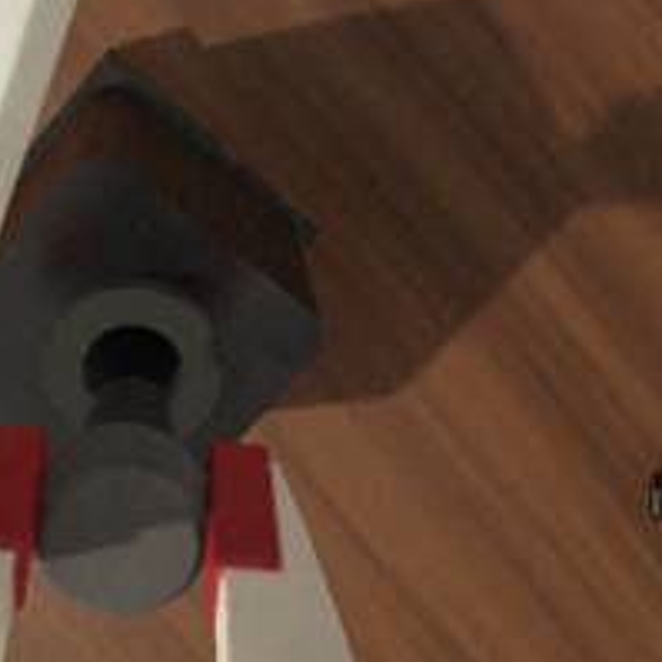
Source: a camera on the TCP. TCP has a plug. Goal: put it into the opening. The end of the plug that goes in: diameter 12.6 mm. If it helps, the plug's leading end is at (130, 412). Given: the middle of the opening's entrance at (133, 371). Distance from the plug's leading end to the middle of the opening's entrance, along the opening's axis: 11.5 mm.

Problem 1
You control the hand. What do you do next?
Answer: It's lined up and straight, so slide it straight in.
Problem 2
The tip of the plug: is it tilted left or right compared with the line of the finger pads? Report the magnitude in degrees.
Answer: 0°
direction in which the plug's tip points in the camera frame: [0.03, -0.50, 0.87]
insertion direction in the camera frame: [0.03, -0.50, 0.87]
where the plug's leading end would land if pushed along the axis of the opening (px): (133, 373)
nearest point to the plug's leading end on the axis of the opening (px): (130, 410)
